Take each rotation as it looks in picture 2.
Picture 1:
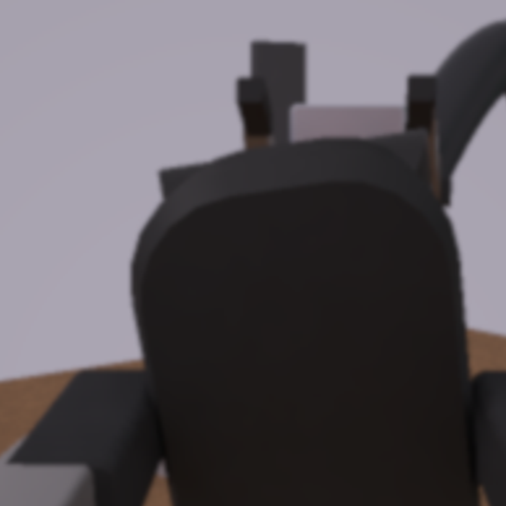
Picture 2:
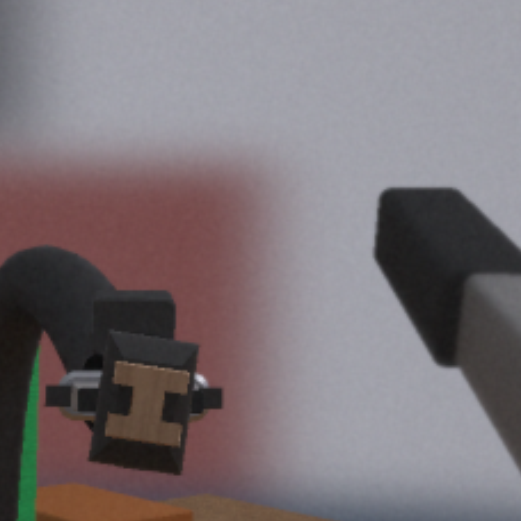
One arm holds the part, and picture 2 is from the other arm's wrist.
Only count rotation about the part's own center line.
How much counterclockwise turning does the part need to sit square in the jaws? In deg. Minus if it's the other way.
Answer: 8

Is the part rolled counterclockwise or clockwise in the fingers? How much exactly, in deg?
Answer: clockwise, 8°
